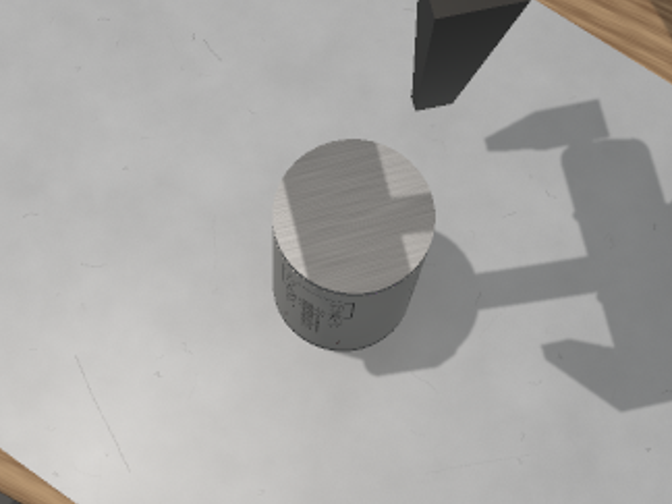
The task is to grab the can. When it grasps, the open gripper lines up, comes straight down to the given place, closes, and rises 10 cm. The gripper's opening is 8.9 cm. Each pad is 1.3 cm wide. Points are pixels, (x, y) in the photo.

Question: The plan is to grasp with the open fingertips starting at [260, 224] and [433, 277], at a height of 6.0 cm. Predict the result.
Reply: It's held firmly, and lifts cleanly.
